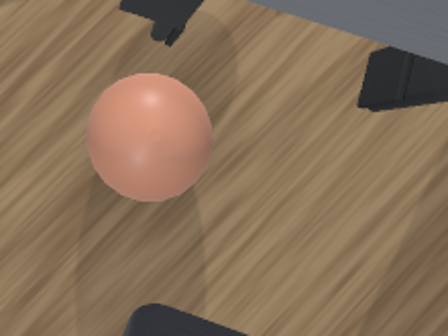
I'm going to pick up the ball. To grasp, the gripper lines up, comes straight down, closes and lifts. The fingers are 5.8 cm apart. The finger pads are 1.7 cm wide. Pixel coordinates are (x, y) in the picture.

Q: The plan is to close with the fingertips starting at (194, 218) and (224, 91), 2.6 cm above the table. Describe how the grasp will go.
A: It slips out as the fingers close.
